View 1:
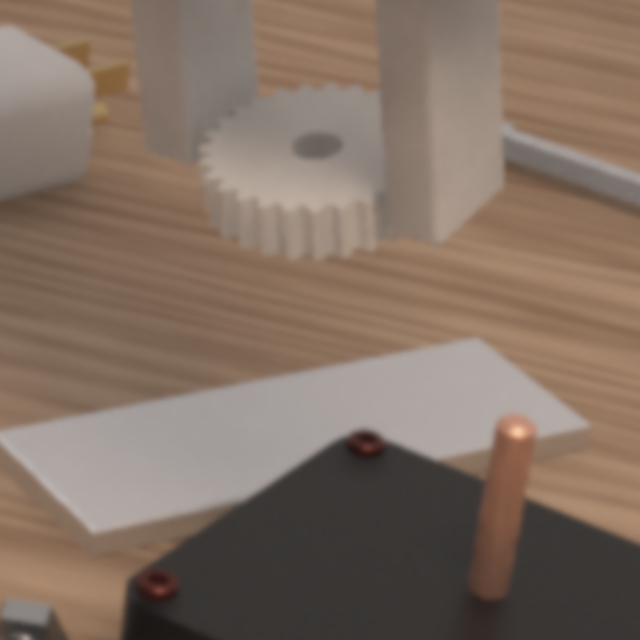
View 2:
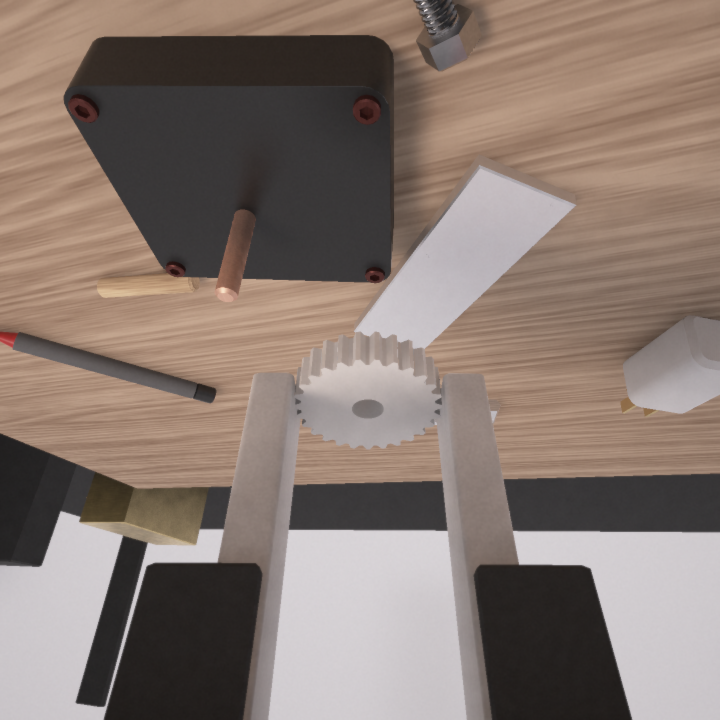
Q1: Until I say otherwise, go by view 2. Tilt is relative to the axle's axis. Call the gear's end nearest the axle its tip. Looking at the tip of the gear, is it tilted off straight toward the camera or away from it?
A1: Away
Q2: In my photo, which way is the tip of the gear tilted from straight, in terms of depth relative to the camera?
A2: Away from the camera
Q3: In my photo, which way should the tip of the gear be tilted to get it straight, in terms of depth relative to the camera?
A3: Toward the camera
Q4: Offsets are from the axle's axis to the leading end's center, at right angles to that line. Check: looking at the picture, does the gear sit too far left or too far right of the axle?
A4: Too far right
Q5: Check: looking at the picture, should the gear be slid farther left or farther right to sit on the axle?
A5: Farther left
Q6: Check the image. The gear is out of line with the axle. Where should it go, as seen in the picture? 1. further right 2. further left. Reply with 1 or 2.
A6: 2
